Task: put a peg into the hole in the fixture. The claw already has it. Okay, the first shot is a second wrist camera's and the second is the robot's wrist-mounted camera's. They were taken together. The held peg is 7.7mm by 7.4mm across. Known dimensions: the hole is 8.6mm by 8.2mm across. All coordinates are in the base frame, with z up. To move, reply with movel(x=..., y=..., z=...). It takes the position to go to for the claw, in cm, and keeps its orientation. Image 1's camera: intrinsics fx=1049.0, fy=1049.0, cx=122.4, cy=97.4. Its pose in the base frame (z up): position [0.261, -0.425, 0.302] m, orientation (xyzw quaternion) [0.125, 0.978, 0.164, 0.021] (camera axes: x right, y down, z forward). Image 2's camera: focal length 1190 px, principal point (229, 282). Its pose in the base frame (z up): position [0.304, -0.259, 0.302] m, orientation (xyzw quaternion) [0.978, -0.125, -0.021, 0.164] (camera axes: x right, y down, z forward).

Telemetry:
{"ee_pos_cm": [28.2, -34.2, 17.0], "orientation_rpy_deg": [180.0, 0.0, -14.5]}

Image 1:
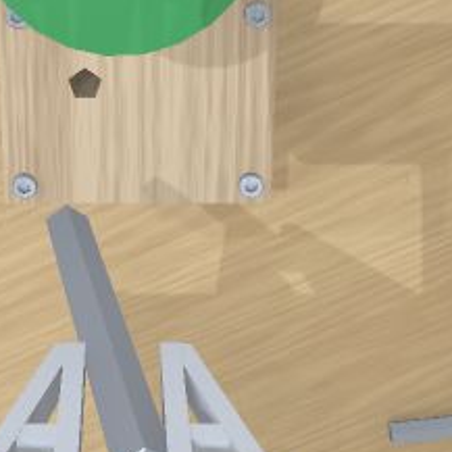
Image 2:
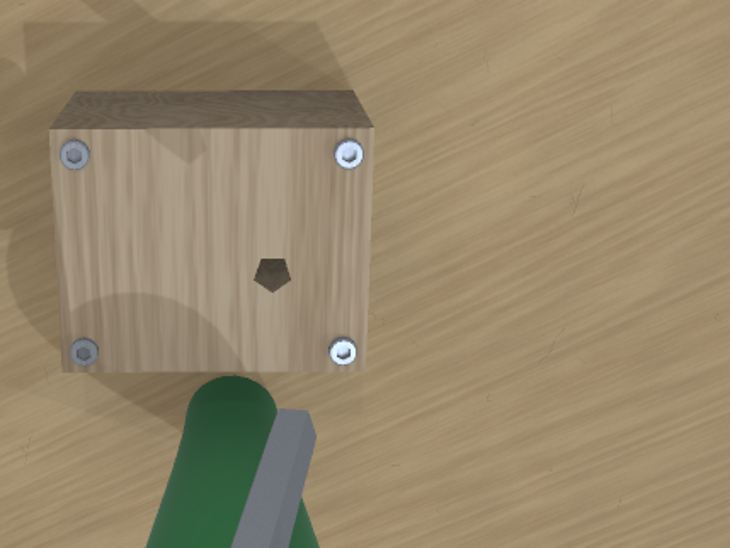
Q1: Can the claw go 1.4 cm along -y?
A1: movel(x=28.2, y=-35.6, z=17.0)
